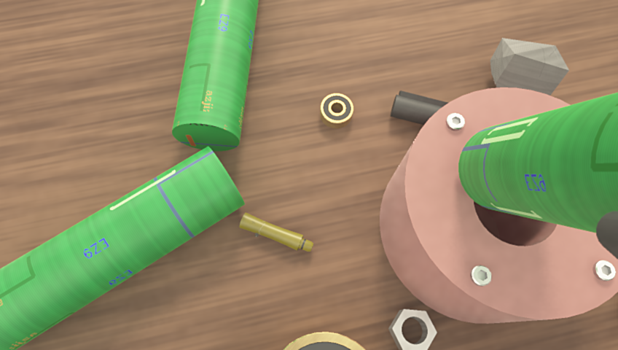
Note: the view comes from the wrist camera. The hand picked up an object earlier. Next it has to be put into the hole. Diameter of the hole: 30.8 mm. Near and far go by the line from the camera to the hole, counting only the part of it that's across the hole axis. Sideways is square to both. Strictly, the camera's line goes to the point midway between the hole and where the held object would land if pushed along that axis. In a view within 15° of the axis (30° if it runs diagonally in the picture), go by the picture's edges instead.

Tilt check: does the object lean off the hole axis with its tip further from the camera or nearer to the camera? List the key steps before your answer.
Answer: Tip at (501, 167)
50 mm back along its center line: (581, 166)
If it were straight, that would be at (587, 97)
The difference has a component of 42.1 px nearer to the camera
At about 3.5 px/mm, that's 42.1 / 3.5 = 12.0 mm
Its back end leans asin(12.0 / 50) = 14° that way, so its tip points further from the camera
So: further
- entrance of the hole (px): (516, 203)
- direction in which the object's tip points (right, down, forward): [0.03, -0.01, 1.00]
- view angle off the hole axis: 31 degrees
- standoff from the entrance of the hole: 5.4 mm
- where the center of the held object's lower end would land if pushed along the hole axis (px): (495, 173)
